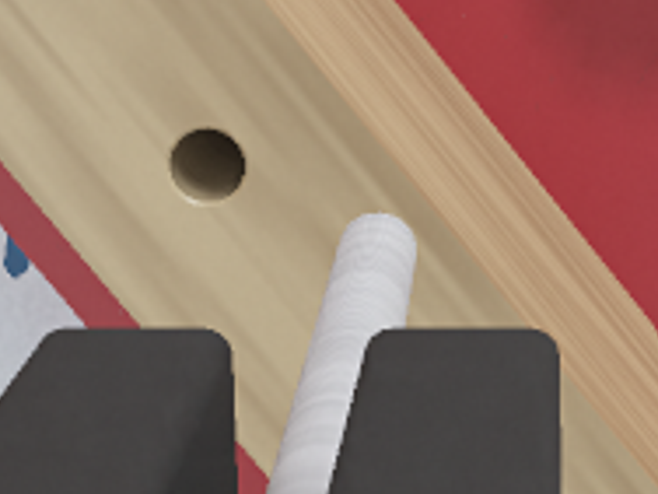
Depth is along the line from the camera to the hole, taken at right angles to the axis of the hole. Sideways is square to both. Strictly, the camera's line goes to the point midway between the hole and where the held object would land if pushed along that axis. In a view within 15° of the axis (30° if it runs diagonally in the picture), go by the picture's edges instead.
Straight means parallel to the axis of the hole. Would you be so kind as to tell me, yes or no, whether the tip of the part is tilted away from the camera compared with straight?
No
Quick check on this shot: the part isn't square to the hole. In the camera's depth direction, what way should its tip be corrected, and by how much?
Away from the camera, 3°
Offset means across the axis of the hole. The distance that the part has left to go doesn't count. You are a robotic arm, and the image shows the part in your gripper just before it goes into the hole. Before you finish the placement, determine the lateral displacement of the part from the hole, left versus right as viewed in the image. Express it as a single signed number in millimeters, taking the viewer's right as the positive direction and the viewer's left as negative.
+11.0 mm
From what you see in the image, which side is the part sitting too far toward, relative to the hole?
The right
